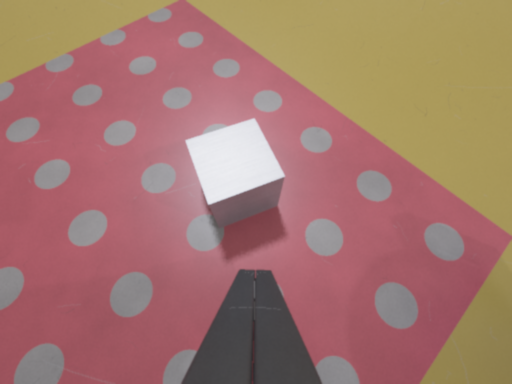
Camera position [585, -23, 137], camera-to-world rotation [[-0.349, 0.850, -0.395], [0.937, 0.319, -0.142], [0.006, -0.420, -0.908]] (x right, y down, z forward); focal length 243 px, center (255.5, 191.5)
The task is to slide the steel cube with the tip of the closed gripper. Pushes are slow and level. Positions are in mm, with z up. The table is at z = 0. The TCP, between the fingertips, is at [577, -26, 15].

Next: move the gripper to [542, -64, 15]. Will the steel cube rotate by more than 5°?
Yes.
